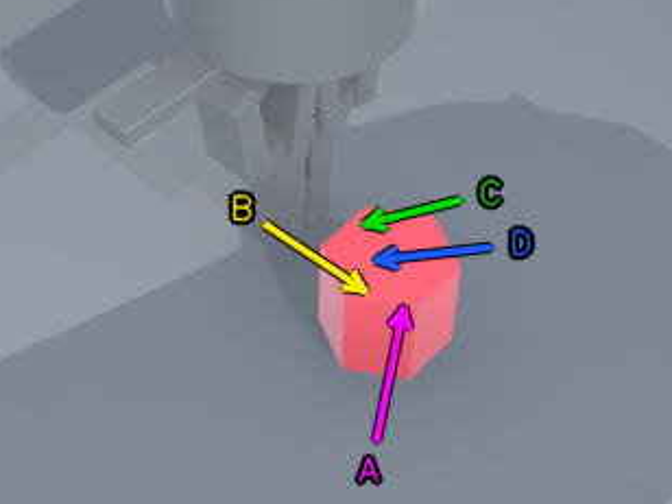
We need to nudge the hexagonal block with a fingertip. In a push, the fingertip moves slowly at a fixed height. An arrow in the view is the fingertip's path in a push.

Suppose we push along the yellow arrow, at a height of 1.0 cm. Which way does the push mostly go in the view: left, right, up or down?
right

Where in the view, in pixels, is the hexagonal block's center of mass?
(387, 293)

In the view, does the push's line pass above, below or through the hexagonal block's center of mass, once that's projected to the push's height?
Through it

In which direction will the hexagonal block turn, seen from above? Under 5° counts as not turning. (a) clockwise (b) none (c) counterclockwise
b
